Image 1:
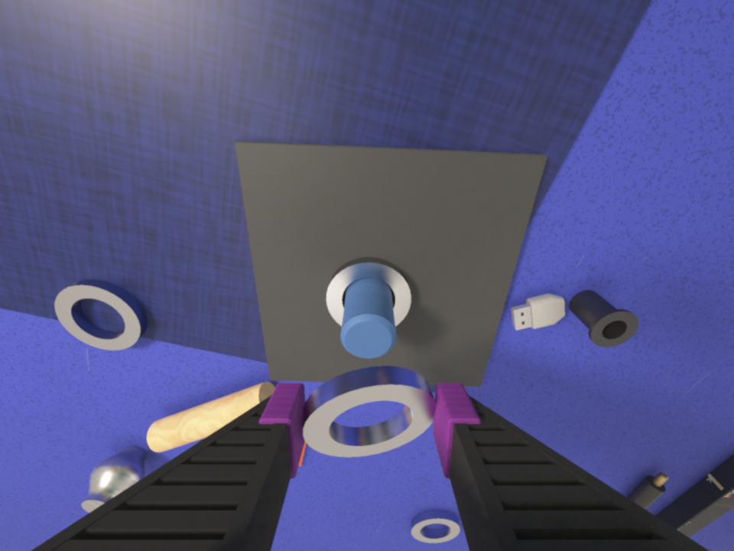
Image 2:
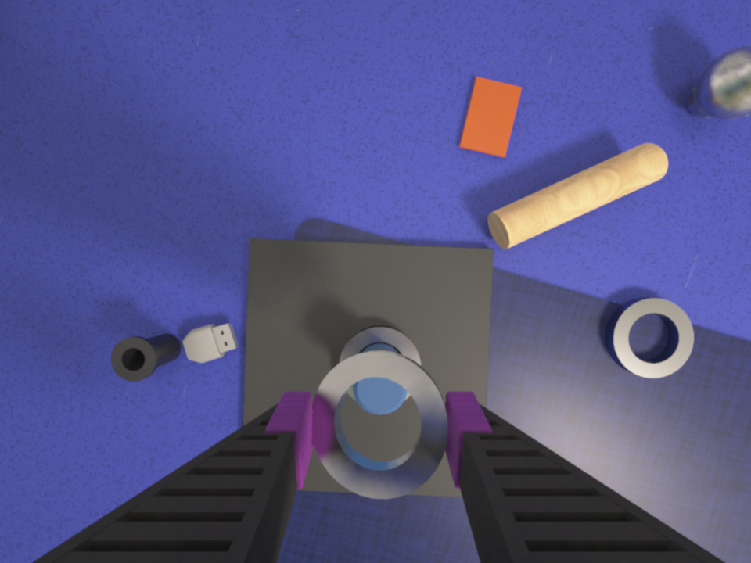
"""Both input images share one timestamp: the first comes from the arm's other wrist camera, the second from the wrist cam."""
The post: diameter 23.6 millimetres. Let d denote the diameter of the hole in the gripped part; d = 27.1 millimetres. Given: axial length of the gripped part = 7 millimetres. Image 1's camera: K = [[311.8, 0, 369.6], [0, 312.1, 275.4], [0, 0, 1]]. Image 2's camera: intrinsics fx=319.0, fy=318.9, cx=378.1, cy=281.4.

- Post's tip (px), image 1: (368, 340)
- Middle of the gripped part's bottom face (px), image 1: (368, 405)
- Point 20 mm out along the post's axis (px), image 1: (368, 376)
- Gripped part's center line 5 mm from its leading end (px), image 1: (371, 420)
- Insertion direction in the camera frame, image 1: [0.00, -0.47, 0.88]
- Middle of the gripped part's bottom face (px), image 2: (380, 417)
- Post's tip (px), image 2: (380, 389)
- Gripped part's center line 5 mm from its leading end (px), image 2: (377, 421)
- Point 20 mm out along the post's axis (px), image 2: (380, 408)
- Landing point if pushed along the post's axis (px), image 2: (379, 384)
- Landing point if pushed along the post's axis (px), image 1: (368, 344)
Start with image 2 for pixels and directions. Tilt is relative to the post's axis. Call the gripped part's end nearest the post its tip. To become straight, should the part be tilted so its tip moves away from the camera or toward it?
It should be tilted so its tip moves toward the camera.
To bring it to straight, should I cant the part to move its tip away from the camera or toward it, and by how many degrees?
Tip toward the camera, 9.9°
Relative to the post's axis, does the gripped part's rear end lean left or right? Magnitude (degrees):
Left, 9.9°
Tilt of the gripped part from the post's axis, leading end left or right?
Right
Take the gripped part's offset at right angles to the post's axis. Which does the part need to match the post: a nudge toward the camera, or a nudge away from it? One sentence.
It needs a nudge away from the camera.
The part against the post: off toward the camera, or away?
toward the camera
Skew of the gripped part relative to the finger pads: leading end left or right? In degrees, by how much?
Right, 10.0°
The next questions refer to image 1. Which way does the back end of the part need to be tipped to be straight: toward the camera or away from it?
The back end needs to be tipped toward the camera.
